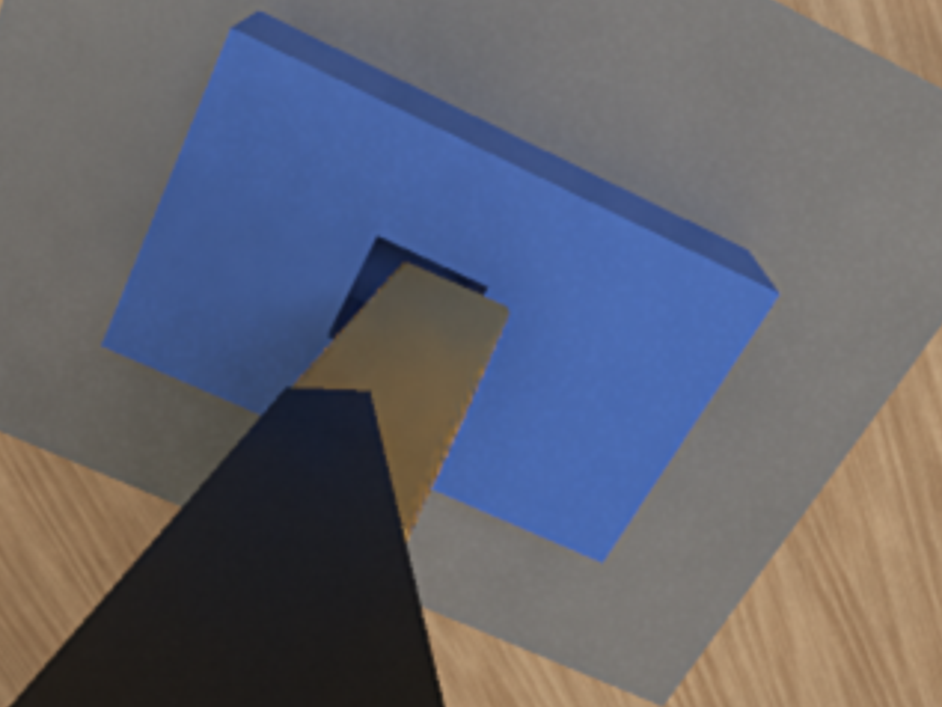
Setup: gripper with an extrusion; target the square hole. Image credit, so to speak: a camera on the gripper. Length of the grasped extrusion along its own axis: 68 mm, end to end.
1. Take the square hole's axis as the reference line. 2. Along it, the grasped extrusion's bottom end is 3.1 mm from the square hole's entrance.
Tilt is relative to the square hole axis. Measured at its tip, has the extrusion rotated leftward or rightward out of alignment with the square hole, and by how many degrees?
Rightward, 11°
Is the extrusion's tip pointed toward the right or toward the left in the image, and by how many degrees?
Toward the right, 11°
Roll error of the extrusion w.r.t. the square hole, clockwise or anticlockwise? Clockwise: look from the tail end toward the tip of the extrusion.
anticlockwise
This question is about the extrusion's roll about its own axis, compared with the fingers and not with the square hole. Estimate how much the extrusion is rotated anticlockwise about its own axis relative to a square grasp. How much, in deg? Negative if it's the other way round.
-16
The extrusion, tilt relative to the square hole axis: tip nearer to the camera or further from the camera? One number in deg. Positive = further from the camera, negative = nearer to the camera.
3
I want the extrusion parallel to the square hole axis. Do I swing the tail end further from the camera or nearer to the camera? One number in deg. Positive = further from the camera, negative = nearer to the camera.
3
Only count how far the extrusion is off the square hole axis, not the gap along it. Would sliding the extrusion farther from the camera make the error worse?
Yes
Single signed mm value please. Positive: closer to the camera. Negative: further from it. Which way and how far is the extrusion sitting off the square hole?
-2.2
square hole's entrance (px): (406, 312)
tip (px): (435, 335)
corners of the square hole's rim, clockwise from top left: (377, 235), (488, 287), (435, 385), (326, 336)
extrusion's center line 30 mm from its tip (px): (388, 409)
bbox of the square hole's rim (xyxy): [326, 235, 488, 385]
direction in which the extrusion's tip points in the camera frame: [0.21, -0.27, 0.94]
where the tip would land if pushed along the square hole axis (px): (436, 327)
